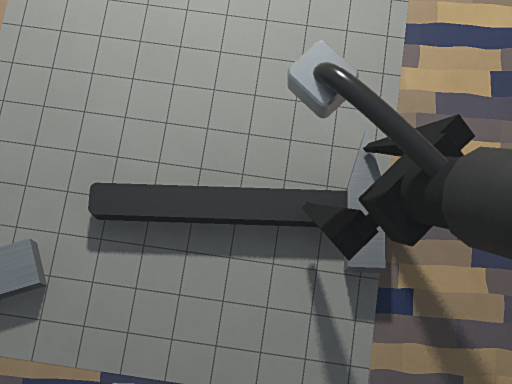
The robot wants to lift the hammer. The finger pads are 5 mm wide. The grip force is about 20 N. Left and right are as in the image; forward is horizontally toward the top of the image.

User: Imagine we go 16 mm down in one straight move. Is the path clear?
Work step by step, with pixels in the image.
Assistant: Path of the gripper's tip: [336, 176] to [334, 182]
Height above the table: 34 mm to 17 mm
After 4 mm, a finger hits the hammer at [365, 153].
Answer: No
